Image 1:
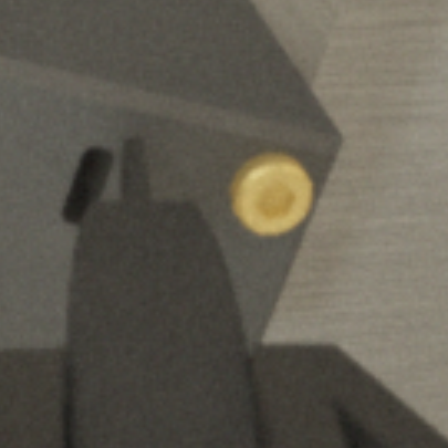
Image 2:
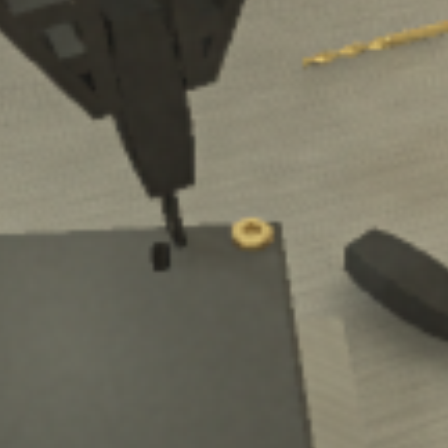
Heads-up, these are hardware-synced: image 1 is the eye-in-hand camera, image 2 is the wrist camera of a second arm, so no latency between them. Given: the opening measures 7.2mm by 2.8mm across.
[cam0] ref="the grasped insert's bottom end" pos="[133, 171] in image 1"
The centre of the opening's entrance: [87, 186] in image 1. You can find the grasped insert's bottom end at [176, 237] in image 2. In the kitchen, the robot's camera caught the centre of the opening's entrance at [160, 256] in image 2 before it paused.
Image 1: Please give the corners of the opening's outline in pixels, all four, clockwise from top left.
[85, 144], [117, 151], [90, 228], [58, 221]

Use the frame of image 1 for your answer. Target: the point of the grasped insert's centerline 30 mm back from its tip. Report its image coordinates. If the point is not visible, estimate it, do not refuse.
[153, 438]

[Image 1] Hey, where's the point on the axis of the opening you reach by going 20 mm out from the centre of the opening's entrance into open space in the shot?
[123, 349]

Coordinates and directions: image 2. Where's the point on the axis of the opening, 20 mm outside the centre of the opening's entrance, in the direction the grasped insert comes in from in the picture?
[154, 160]

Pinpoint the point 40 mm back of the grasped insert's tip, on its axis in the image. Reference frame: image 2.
[131, 32]

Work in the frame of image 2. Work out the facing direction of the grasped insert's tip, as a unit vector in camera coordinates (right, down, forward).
[0.09, 0.78, 0.62]

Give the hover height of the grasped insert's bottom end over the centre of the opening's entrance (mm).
1.5 mm

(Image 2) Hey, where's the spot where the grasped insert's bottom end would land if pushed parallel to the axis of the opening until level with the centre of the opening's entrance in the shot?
[177, 243]

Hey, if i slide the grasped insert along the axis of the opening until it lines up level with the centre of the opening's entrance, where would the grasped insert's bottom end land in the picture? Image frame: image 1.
[130, 161]

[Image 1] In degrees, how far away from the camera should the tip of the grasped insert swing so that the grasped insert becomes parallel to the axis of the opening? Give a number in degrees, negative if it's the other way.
-4

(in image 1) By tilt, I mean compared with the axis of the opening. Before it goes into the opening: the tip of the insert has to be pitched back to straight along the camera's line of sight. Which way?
Toward the lens

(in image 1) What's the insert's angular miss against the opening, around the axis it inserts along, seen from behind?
17 degrees counterclockwise

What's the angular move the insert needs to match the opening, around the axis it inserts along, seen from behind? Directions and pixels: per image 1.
17 degrees clockwise

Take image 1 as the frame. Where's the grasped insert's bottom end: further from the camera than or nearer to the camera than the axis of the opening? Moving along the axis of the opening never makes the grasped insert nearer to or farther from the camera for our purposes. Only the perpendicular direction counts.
nearer

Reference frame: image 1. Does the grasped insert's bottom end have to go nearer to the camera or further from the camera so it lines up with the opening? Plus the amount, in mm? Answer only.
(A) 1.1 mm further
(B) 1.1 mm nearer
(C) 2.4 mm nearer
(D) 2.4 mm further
A

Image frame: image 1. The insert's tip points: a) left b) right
b

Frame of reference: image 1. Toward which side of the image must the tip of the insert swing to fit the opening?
Left
